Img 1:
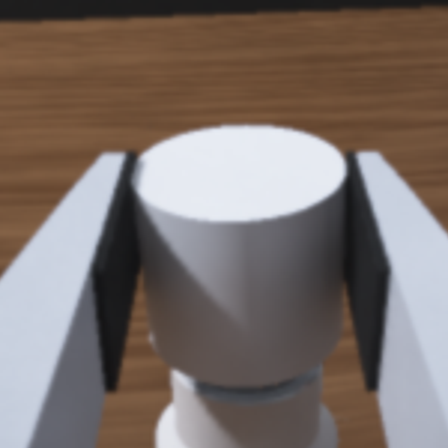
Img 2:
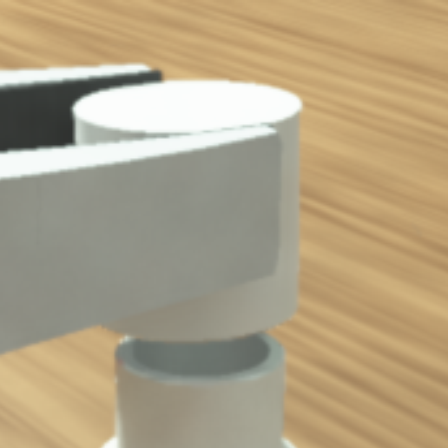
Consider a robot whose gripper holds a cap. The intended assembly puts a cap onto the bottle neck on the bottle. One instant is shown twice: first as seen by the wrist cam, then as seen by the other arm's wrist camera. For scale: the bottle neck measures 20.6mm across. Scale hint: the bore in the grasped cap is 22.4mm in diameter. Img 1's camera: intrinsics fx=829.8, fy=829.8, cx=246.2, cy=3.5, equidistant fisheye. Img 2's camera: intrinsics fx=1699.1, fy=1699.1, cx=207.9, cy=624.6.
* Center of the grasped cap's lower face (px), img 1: (246, 326)
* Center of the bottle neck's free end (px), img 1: (247, 353)
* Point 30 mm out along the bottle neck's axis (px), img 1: (247, 154)
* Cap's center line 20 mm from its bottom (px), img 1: (239, 193)
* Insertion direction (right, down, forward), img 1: [0.00, 0.97, 0.25]
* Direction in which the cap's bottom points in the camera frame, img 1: [0.04, 0.97, 0.25]
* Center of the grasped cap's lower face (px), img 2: (192, 307)
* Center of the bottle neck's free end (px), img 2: (200, 349)
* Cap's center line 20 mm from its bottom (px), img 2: (188, 135)
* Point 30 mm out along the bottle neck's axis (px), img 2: (201, 95)
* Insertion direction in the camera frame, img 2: [-0.01, 0.86, 0.52]
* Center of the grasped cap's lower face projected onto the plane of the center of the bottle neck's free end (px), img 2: (192, 350)
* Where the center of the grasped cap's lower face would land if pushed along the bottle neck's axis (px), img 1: (246, 358)
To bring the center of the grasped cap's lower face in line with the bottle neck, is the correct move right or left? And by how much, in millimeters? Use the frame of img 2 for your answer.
Right, 1 mm
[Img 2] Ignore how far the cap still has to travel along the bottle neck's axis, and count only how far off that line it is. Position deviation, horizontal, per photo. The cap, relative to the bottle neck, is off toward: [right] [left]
Left
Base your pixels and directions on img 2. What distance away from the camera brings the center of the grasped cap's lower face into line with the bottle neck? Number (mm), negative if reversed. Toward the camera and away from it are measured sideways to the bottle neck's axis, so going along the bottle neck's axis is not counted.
0
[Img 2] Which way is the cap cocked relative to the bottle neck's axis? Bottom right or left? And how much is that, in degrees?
Right, 1.5 deg
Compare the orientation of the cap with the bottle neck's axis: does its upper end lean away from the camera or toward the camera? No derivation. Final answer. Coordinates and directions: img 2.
Away
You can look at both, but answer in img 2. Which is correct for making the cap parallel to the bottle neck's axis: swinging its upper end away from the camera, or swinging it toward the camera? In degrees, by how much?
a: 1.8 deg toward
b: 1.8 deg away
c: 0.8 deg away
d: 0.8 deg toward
a
